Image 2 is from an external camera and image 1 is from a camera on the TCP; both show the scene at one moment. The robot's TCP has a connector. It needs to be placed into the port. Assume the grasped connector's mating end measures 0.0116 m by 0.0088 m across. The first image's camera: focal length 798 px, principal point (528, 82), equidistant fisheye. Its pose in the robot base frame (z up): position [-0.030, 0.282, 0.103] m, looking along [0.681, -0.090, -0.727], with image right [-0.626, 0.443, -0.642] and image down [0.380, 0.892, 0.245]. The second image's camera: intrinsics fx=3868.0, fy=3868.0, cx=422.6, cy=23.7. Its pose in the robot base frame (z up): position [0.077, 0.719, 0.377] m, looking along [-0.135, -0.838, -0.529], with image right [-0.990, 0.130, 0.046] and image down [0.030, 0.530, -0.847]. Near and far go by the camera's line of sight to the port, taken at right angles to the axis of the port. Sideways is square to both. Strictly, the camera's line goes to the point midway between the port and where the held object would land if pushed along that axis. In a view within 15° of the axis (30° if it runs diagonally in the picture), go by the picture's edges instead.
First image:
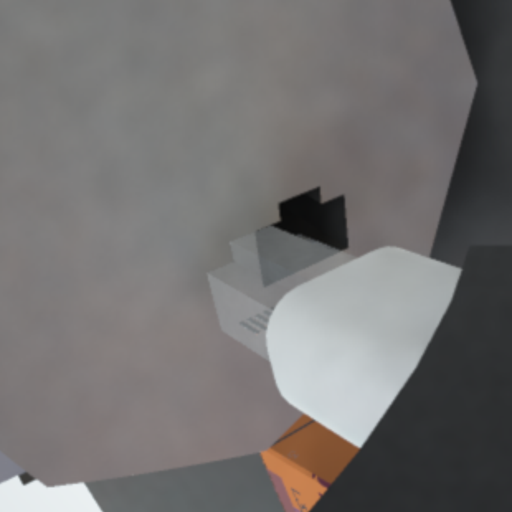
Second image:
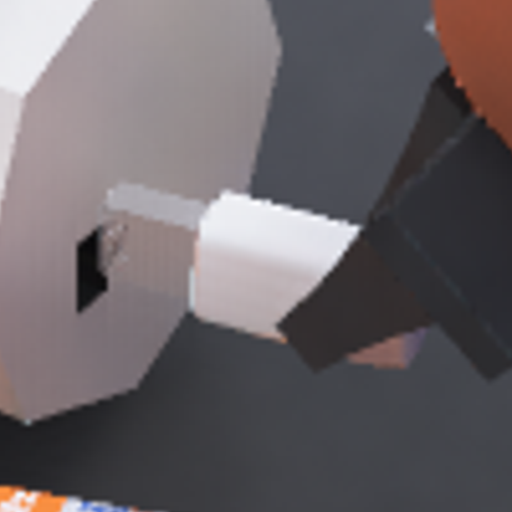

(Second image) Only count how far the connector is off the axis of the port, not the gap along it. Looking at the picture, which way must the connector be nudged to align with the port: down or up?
Down
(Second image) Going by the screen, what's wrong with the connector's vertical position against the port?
It's high
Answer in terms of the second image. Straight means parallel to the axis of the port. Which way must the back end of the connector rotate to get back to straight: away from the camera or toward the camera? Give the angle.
Toward the camera, 8°
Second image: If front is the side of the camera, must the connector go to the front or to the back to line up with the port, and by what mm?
To the back, 5.5 mm.
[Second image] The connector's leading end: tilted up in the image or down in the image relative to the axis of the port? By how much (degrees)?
Down, 6 degrees
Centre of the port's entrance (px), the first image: (304, 240)
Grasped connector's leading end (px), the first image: (259, 280)
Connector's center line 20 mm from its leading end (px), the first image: (381, 341)
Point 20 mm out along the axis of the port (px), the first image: (426, 317)
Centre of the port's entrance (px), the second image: (92, 267)
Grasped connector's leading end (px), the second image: (109, 227)
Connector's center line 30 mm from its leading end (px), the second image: (310, 281)
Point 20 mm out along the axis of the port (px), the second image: (213, 314)
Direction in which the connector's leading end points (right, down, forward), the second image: [-0.93, -0.23, 0.27]
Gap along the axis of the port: 3.0 mm
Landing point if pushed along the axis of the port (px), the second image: (91, 220)
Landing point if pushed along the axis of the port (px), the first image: (244, 268)
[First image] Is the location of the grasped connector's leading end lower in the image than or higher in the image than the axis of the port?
Lower
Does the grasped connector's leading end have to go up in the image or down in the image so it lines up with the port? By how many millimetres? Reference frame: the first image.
Up, 6.5 mm
